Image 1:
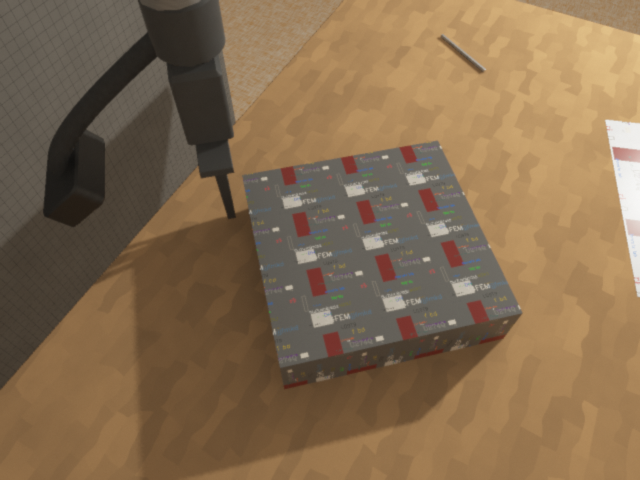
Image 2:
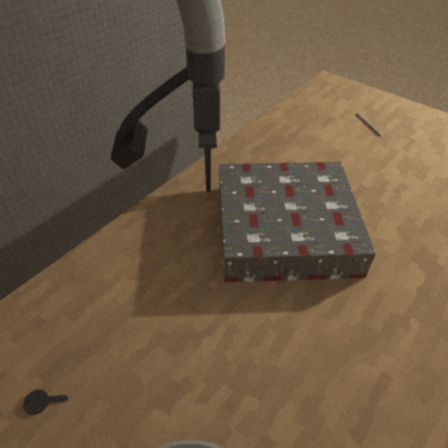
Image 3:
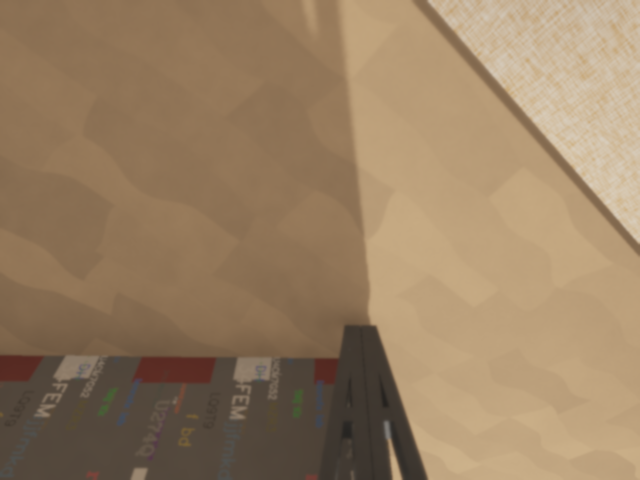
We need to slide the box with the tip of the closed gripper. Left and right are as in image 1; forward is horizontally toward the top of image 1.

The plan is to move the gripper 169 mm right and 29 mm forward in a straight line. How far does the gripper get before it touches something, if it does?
About 13 mm
